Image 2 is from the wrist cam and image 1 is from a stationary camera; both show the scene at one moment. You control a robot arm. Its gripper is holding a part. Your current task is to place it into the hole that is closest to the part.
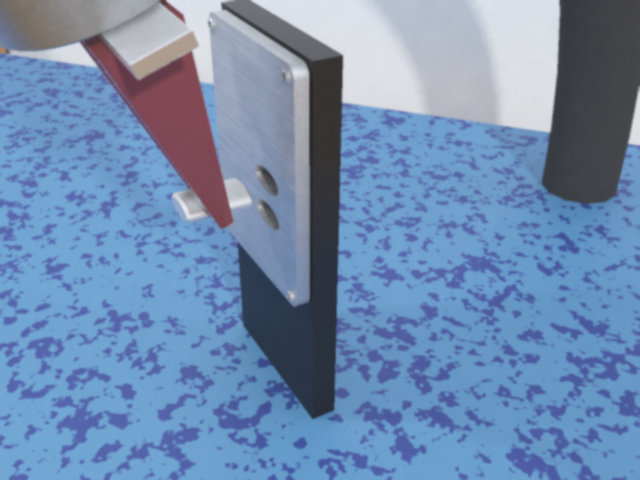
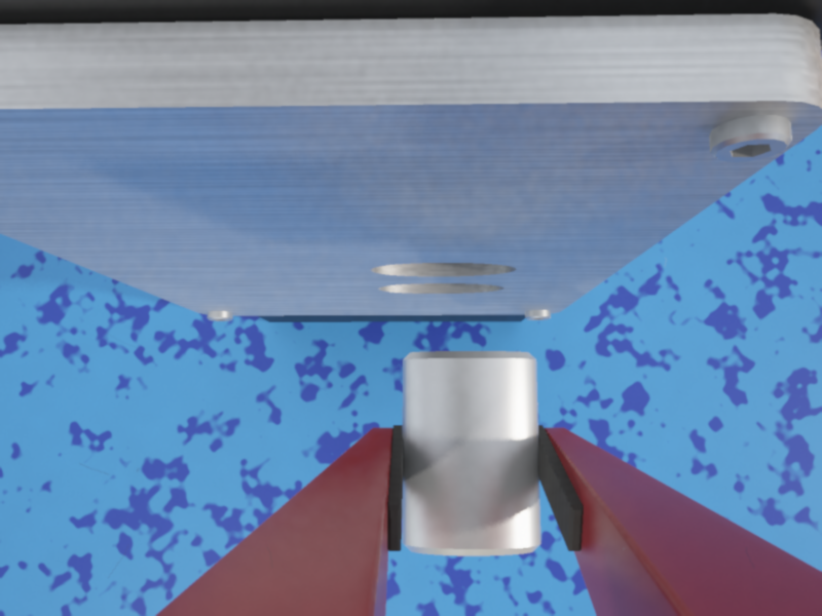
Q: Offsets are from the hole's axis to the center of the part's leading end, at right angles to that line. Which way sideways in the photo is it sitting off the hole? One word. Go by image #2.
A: right

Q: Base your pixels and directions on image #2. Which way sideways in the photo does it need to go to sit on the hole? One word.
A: left
